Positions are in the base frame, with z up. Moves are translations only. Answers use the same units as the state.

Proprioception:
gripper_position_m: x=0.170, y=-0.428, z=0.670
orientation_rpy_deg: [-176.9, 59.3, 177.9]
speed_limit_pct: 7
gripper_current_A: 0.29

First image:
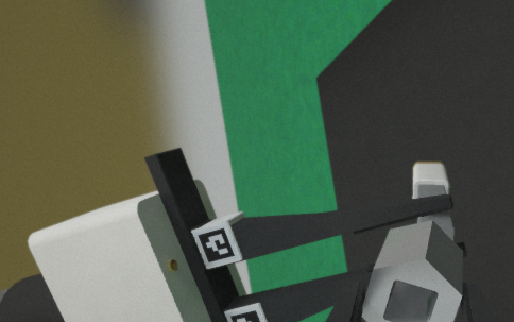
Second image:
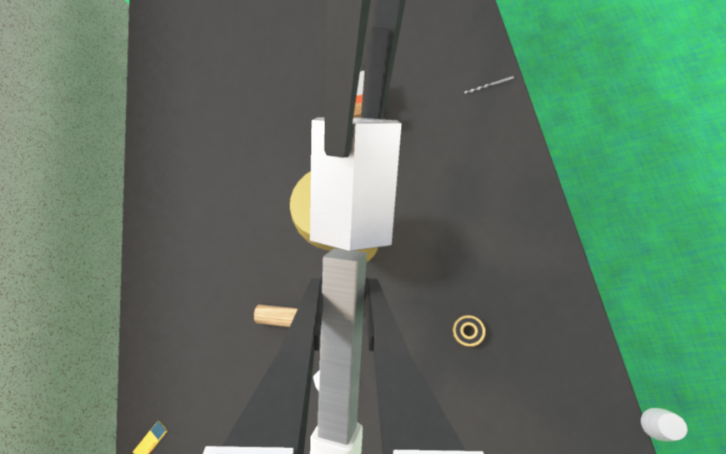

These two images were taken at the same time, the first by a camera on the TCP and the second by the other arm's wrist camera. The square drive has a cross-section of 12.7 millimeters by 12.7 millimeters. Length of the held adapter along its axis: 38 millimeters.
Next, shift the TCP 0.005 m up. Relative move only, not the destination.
x=0.000, y=0.000, z=0.005
